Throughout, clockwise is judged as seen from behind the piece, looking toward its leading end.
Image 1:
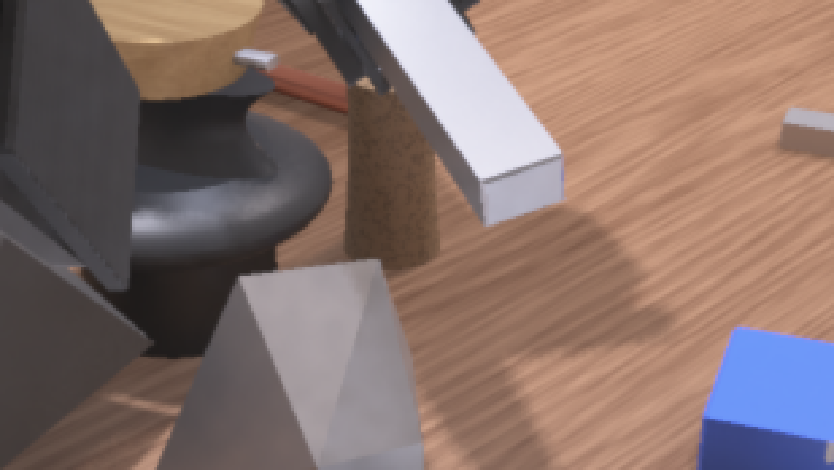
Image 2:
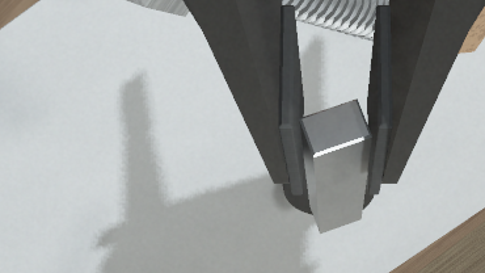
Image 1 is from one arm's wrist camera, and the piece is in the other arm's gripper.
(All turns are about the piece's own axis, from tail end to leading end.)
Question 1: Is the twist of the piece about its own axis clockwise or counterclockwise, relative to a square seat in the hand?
Counterclockwise
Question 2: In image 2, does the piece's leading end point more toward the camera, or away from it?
Away
